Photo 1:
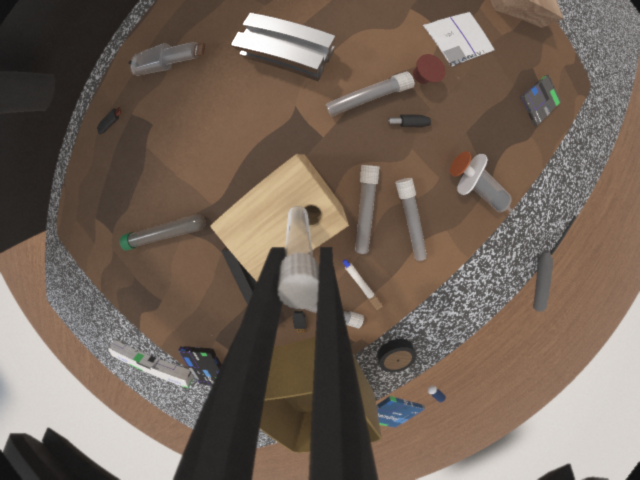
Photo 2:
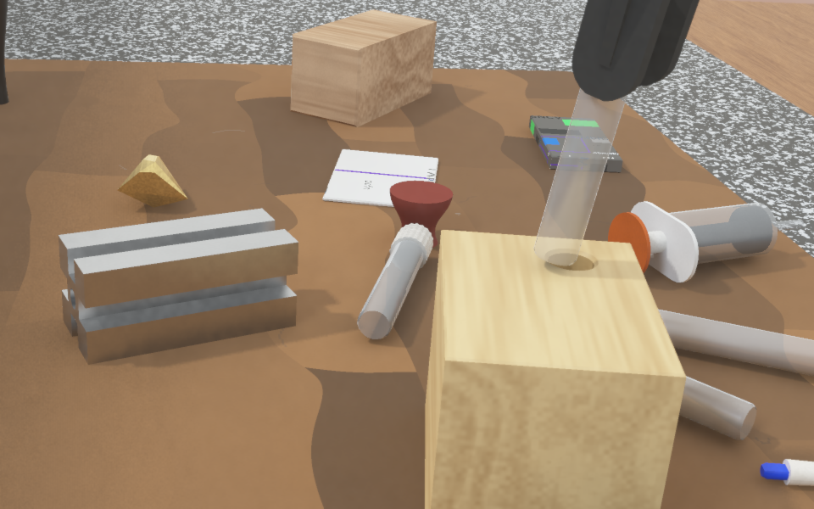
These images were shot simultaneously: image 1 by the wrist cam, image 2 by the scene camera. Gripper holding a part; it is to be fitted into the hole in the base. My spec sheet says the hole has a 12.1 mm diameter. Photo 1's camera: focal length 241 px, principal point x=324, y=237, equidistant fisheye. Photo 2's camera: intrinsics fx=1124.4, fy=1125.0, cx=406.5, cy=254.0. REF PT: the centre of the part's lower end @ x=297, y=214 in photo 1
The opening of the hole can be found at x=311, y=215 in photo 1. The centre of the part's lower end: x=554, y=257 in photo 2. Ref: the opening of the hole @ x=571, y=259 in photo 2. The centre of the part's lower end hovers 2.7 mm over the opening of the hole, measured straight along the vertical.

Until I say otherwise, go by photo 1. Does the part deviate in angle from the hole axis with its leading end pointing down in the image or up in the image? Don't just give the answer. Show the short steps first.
Leading end at x=297, y=214
50 mm back along its center line: x=299, y=258
If it were straight, that would be at x=283, y=246
The difference has a component of 12.5 px down in the image
At about 2.41 px/mm, that's 12.5 / 2.41 = 5.2 mm
Its tail end leans asin(5.2 / 50) = 6° that way, so its leading end points up in the image
Final answer: up
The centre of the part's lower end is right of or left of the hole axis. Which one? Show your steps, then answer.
Leading end at x=297, y=214, hole at x=311, y=215
Gap along the axis ≈ 2.7 mm
Pushed straight in, it lands at x=298, y=213
Its miss has a component of 13.0 px left
Scale that way ≈ 1.7 px/mm
Offset = 13.0 / 1.7 = 7.6 mm
Final answer: left
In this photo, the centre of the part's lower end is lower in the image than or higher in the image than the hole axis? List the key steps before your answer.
Leading end at x=297, y=214, hole at x=311, y=215
Gap along the axis ≈ 2.7 mm
Pushed straight in, it lands at x=298, y=213
Its miss has a component of 2.0 px up in the image
Scale that way ≈ 1.66 px/mm
Offset = 2.0 / 1.66 = 1.2 mm
Final answer: higher
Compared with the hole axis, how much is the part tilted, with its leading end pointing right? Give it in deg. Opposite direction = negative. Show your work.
Leading end at x=297, y=214
50 mm back along its center line: x=299, y=258
If it were straight, that would be at x=283, y=246
The difference has a component of 14.8 px right
At about 2.58 px/mm, that's 14.8 / 2.58 = 5.7 mm
Its tail end leans asin(5.7 / 50) = 7° that way, so its leading end points left
Final answer: -7
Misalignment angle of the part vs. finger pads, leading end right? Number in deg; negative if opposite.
-7
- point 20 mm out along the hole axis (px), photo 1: x=309, y=225
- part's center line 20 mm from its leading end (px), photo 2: x=575, y=184
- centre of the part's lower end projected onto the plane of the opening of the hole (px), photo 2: x=552, y=266
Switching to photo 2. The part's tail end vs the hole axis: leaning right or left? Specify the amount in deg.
8° right
